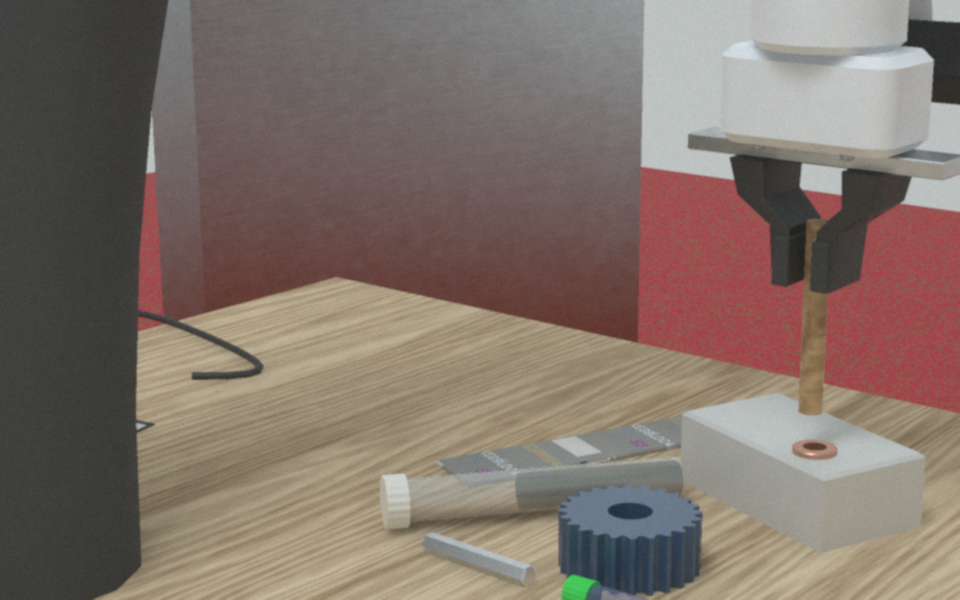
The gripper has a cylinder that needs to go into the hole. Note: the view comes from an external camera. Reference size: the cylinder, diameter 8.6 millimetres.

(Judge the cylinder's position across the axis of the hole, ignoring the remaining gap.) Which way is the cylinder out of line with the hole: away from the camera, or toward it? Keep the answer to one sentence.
It is out of line away from the camera.

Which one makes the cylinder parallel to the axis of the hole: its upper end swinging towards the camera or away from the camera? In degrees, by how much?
0.0 deg

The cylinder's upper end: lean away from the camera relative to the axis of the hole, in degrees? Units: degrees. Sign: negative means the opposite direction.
0.0

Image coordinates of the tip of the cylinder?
(810, 411)

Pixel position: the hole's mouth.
(814, 446)

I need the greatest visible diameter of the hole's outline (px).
25

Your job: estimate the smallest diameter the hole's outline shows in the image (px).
8

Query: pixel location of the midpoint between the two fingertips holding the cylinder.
(816, 281)

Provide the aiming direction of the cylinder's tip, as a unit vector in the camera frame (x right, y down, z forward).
[0.01, 0.96, 0.26]

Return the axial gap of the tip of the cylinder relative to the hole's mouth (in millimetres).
11.3

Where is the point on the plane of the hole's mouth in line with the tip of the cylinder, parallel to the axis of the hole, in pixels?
(808, 441)
